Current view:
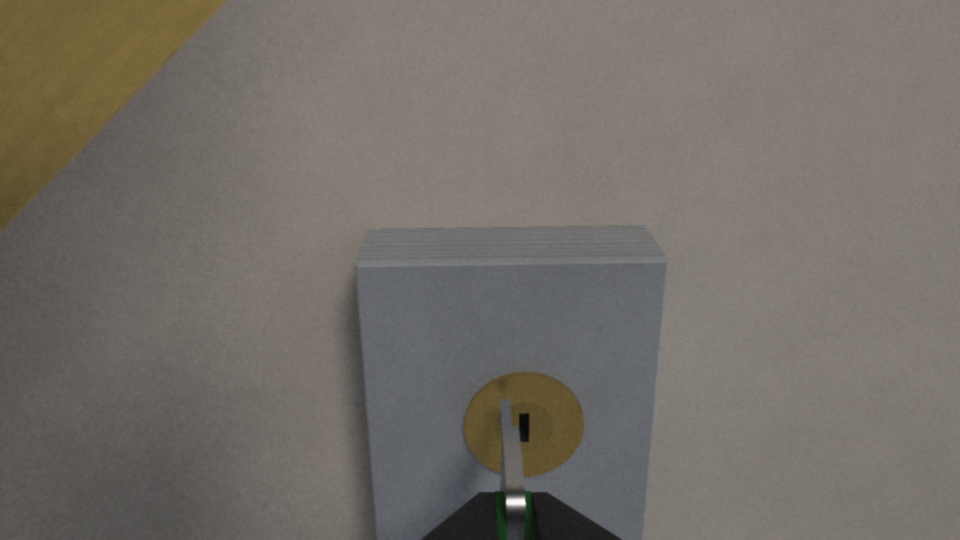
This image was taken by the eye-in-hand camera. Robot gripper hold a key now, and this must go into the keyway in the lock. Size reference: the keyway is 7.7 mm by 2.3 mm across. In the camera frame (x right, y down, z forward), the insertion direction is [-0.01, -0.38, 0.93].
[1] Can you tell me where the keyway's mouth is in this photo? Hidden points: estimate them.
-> [524, 427]
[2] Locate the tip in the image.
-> [504, 406]
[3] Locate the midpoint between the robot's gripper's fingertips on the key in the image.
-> [512, 515]
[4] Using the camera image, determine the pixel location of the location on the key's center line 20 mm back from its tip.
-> [508, 465]
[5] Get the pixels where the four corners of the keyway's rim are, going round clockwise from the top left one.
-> [519, 413], [529, 413], [529, 441], [518, 442]
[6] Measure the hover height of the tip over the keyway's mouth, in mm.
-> 4.5
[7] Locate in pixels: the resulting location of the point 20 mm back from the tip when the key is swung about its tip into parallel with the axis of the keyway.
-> [508, 462]
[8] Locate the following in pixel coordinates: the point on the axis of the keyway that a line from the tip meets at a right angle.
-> [525, 439]
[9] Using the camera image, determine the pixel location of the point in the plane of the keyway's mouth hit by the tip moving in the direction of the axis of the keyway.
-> [503, 395]
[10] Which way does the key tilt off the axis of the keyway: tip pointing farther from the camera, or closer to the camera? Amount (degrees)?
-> 2 degrees closer
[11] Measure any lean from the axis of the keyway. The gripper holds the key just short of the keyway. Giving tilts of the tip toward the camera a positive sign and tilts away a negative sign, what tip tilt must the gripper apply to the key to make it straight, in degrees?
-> -2°
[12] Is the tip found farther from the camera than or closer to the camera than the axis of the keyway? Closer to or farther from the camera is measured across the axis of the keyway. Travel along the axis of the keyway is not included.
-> closer
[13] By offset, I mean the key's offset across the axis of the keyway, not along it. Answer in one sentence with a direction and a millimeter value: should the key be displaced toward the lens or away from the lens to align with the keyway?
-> It should be displaced 9.0 mm away from the lens.
